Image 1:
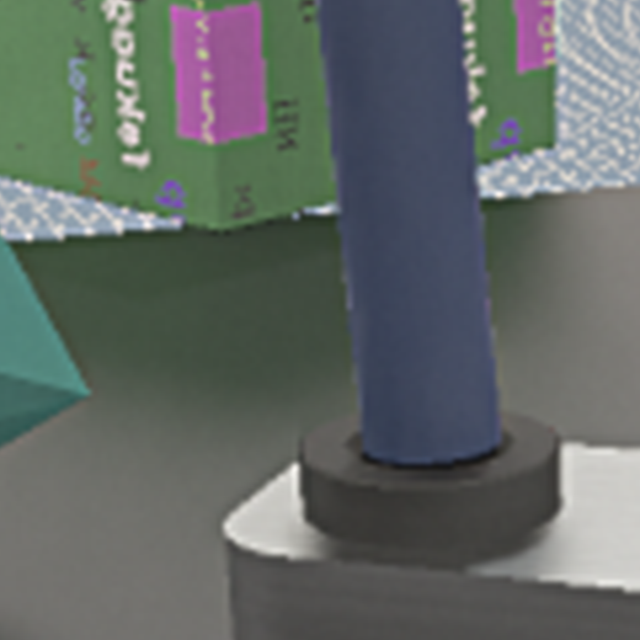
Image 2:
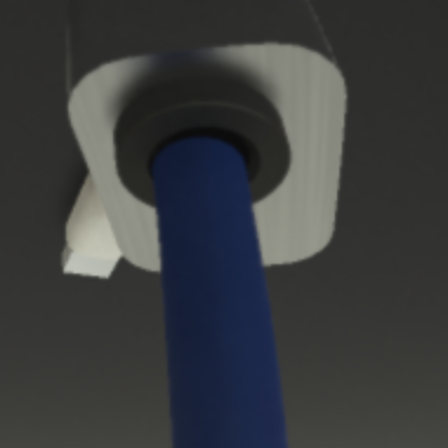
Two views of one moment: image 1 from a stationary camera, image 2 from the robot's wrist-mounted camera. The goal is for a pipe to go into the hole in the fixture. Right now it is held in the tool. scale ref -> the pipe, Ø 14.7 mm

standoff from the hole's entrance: 0.5 mm
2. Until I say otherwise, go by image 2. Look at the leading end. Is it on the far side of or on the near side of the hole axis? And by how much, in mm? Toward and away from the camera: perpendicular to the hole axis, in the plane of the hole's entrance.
far side, 0.6 mm
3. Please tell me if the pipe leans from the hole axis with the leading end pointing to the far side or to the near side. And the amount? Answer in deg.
far side, 3.0°
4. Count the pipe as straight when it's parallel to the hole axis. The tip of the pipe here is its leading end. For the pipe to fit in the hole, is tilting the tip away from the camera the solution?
No
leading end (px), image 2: (198, 170)
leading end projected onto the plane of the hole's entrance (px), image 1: (432, 446)
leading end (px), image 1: (432, 441)
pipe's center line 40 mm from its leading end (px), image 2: (223, 372)
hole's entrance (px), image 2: (204, 164)
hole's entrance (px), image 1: (430, 443)
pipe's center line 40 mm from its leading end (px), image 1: (395, 65)
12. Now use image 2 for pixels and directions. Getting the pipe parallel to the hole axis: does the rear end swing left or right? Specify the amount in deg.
right, 0.6°
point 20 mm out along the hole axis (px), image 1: (422, 259)
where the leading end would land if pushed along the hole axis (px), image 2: (198, 168)
